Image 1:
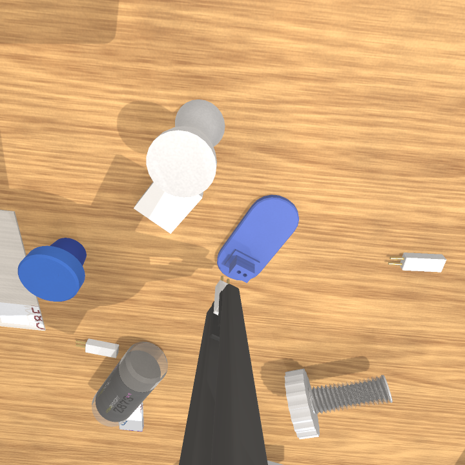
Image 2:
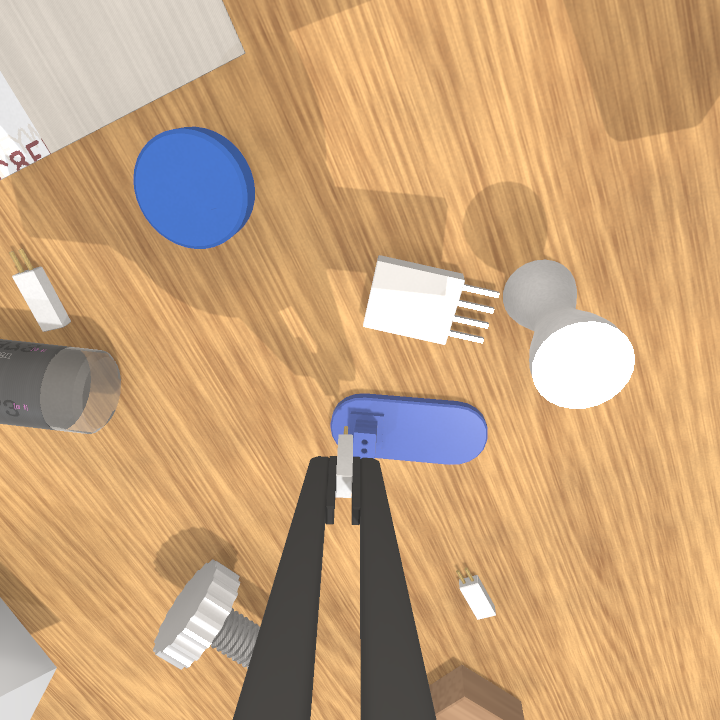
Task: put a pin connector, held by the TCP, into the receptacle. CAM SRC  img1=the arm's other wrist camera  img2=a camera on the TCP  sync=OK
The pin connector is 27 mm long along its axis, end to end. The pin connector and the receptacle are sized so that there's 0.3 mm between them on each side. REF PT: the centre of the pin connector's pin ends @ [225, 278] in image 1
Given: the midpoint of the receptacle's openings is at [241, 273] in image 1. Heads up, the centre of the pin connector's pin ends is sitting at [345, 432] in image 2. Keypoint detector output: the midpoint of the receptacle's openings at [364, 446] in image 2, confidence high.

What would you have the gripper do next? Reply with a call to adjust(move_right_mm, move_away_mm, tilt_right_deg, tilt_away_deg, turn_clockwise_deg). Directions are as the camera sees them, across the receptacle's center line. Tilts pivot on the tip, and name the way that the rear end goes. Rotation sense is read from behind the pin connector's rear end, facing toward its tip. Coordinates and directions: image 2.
adjust(6.7, 5.3, -5, 1, 0)
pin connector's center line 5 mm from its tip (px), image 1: [225, 284]
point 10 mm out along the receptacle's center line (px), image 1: [241, 287]
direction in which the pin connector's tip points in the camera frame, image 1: [0.00, -0.45, 0.89]
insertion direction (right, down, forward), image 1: [0.04, -0.53, 0.85]
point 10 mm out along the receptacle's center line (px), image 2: [361, 465]
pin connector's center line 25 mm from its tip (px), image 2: [344, 483]
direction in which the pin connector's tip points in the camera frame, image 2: [0.00, -0.45, 0.89]
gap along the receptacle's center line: 1 mm
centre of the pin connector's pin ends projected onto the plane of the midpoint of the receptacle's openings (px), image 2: [346, 430]
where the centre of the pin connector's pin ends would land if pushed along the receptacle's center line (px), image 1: [225, 276]

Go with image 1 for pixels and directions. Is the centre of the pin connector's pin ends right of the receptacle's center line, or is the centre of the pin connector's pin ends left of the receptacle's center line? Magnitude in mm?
left, 8 mm

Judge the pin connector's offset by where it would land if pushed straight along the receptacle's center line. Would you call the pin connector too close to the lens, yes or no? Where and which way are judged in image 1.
No

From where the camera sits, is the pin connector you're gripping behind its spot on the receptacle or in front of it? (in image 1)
Behind

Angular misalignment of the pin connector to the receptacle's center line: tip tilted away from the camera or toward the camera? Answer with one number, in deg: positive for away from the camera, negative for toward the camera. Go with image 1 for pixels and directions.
+5
